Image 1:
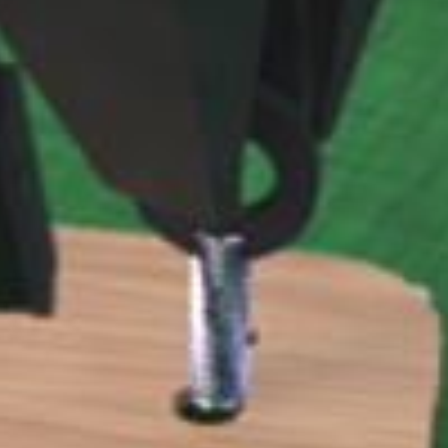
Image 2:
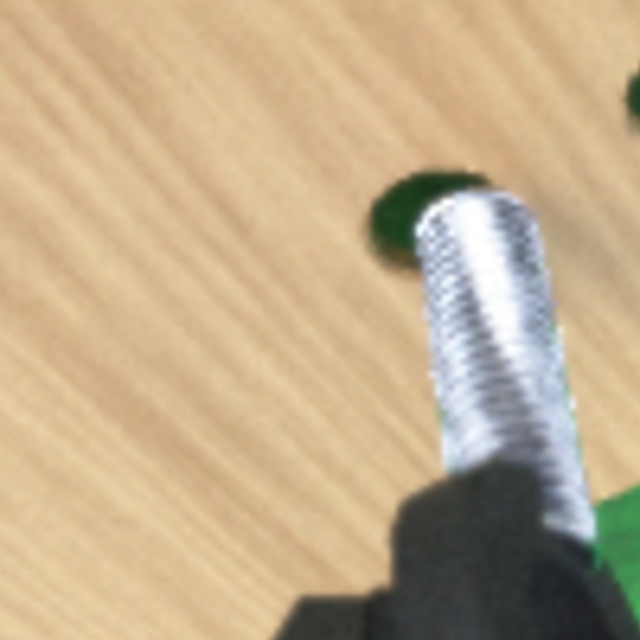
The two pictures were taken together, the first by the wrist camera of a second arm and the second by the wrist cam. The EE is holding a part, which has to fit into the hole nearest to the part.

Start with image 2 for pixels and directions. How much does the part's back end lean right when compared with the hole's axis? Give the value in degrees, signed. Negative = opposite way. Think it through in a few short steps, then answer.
Leading end at (476, 231)
30 mm back along its center line: (538, 604)
If it were straight, that would be at (541, 604)
The difference has a component of 3.6 px left
At about 18.3 px/mm, that's 3.6 / 18.3 = 0.2 mm
Its back end leans asin(0.2 / 30) = 0° that way
Answer: 0
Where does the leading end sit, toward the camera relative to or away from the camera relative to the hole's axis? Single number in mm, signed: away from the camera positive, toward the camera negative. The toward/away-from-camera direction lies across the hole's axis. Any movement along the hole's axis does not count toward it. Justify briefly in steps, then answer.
Image 2: leading end at (476, 231), hole at (440, 226)
Image 1: leading end at (218, 393), hole at (207, 404)
Let g be the gap along the axis, d the offset away from image 2's camera, and s the offset to the right in image 2
s ≈ 2.3 mm
In image 2 it looks 0.7 mm out along the axis: 0.68 g + 0.73 d - 0.01 s = 0.7
In image 1 it looks 1.6 mm out along the axis: 0.81 g - 0.31 d + 0.51 s = 1.6
Solving: g = 0.7 mm, d = 0.4 mm
Answer: 0.4
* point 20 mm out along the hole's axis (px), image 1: (211, 283)
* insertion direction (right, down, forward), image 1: [-0.04, 0.82, 0.58]
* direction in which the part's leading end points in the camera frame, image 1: [-0.04, 0.81, 0.58]
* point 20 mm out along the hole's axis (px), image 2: (476, 461)
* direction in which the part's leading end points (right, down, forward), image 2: [-0.21, -0.74, 0.64]
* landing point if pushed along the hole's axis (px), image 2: (475, 224)
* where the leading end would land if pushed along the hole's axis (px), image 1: (218, 397)
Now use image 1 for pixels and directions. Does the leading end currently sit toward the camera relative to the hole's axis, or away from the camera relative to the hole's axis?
away
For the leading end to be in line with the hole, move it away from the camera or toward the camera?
toward
